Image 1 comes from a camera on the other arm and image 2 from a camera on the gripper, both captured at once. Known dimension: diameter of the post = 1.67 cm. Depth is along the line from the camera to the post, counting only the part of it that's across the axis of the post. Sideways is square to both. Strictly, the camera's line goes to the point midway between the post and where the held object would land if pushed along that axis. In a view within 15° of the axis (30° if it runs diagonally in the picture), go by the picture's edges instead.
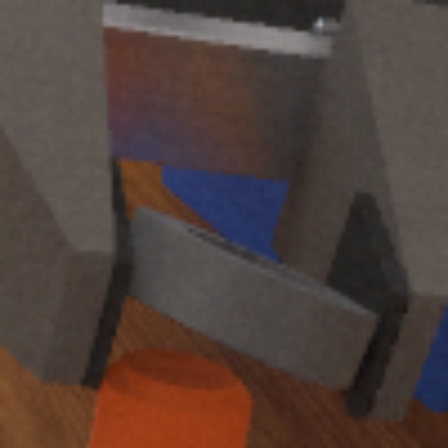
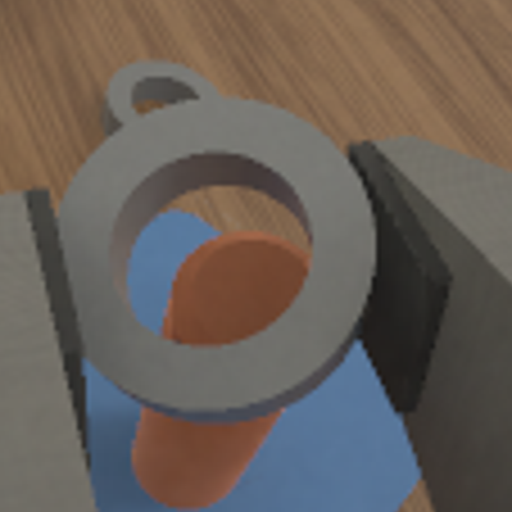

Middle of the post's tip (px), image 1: [180, 368]
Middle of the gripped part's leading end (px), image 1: [226, 332]
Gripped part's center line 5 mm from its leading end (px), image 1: [245, 289]
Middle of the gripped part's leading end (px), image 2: [220, 273]
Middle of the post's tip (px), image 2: [256, 296]
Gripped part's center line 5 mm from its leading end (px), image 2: [214, 257]
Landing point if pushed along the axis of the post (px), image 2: [213, 294]
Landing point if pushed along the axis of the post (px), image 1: [218, 376]
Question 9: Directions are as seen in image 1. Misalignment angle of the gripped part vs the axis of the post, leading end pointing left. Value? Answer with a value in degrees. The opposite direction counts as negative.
+14
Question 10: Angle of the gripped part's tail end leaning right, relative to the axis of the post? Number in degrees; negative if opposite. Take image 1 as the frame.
+14
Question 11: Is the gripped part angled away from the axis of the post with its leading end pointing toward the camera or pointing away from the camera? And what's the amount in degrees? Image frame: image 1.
Toward, 10°
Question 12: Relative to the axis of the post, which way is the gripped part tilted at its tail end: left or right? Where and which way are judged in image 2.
Left
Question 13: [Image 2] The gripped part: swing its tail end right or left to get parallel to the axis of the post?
Right
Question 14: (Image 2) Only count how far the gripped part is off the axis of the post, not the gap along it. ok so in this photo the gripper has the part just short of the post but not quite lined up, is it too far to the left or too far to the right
too far to the left
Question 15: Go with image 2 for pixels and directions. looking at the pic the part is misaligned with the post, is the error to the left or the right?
to the left
